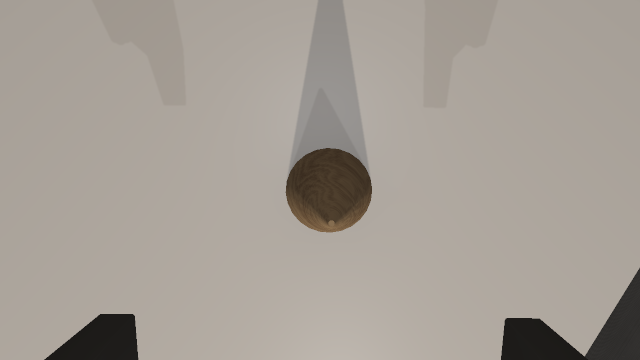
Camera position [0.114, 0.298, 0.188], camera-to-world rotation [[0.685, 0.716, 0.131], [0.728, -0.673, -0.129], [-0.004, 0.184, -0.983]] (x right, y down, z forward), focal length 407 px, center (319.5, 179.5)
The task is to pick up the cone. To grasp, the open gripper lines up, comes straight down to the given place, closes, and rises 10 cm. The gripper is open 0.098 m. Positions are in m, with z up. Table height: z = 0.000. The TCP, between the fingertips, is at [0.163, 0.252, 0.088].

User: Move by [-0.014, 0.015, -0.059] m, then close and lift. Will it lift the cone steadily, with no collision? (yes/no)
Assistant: yes

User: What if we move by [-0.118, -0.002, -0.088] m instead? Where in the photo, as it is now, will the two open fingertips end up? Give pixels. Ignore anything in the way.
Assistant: [25, 61] and [245, 63]

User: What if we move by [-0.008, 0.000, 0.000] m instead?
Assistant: [116, 335] and [483, 338]

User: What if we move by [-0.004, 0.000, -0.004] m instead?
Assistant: [133, 334] and [484, 338]

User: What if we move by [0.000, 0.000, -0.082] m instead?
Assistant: [215, 247] and [425, 250]

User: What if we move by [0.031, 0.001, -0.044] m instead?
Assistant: [250, 337] and [504, 340]

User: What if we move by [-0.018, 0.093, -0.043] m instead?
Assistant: [339, 71] and [628, 74]
